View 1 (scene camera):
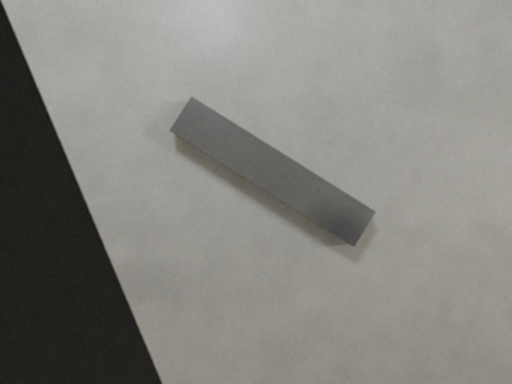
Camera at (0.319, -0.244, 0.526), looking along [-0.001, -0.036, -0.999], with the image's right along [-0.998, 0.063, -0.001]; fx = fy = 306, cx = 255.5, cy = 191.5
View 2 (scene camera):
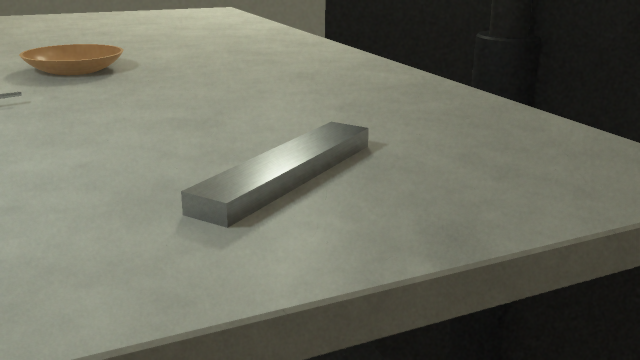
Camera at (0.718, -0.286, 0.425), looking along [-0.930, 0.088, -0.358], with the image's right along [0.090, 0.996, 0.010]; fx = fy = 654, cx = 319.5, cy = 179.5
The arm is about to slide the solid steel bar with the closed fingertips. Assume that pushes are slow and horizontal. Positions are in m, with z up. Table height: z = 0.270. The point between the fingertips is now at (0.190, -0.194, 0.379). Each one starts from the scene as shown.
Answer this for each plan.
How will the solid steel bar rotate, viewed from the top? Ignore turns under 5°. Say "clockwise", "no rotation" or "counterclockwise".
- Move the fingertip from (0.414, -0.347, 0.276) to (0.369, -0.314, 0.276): no rotation
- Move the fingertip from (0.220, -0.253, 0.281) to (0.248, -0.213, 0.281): clockwise
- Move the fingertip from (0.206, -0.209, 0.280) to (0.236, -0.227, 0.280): no rotation
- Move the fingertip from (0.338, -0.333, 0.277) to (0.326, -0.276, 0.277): counterclockwise
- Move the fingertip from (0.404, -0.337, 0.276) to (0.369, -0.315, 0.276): no rotation
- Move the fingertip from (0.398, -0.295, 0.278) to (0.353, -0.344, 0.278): clockwise
